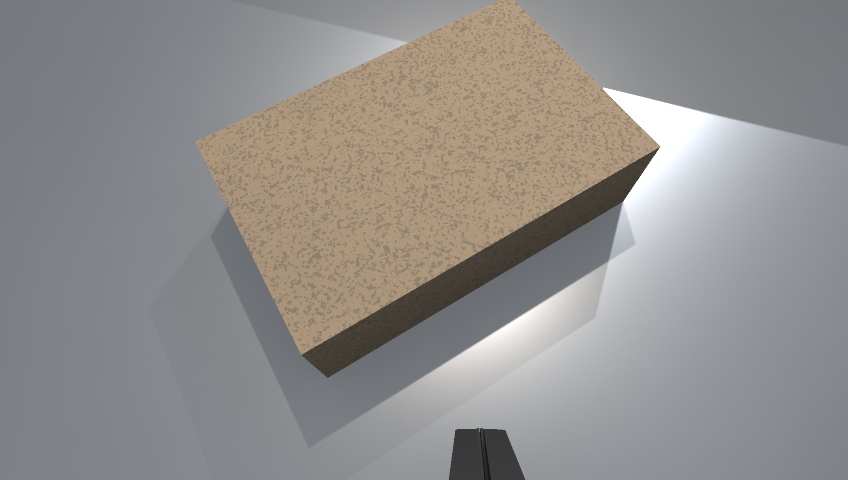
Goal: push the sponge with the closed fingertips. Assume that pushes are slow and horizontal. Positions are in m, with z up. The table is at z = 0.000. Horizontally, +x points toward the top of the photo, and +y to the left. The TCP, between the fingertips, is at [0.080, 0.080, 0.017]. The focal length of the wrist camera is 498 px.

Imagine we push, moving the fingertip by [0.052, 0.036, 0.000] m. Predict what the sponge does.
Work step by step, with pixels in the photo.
The push goes from [479, 434] to [345, 240].
In the photo, it goes mostly up.
The center of mass is at [425, 173].
The push's line passes left of the center of mass.
Pushing up, left of the center of mass, turns it clockwise.
Answer: It slides, and turns clockwise by about 20° (seen from above).

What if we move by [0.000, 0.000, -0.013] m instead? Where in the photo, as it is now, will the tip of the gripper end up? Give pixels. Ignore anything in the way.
[476, 437]
